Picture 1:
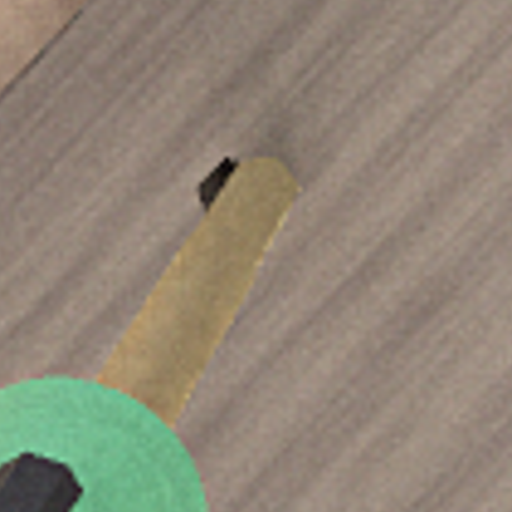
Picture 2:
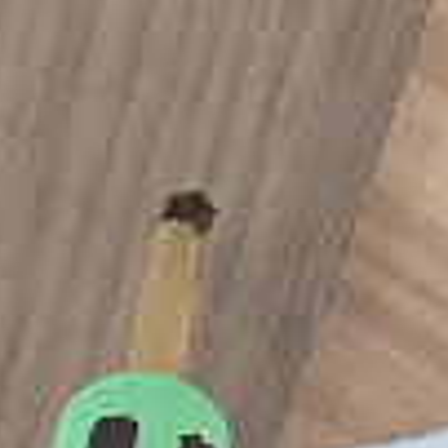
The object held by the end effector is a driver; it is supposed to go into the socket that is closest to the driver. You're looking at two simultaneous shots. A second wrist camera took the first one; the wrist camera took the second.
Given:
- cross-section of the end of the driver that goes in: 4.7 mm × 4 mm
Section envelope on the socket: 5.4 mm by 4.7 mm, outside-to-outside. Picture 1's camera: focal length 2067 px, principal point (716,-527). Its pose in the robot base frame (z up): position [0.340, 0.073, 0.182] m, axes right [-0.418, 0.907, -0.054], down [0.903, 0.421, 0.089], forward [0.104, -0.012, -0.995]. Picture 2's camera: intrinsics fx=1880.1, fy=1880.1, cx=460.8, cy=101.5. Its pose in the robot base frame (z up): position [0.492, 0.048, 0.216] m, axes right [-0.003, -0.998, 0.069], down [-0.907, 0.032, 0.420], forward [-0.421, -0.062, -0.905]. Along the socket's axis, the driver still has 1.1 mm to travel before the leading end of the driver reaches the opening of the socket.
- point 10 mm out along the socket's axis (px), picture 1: (188,271)
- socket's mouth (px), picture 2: (189,214)
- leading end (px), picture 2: (175,238)
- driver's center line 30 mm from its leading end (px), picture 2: (147,415)
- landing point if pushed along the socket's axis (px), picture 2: (176,233)
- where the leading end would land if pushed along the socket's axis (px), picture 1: (269,179)
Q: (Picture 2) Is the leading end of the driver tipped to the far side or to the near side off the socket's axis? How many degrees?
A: far side, 1 deg
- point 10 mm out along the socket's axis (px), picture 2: (182,267)
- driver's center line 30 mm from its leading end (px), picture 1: (97,463)
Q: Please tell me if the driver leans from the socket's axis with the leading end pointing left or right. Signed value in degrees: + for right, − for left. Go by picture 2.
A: 0
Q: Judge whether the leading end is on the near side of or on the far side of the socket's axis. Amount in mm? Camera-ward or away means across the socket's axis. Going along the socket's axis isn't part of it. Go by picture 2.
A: far side, 2.2 mm
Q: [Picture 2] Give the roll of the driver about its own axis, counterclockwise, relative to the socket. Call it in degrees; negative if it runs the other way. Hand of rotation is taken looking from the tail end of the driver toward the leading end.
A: 20
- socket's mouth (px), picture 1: (237,197)
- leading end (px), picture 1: (264,187)
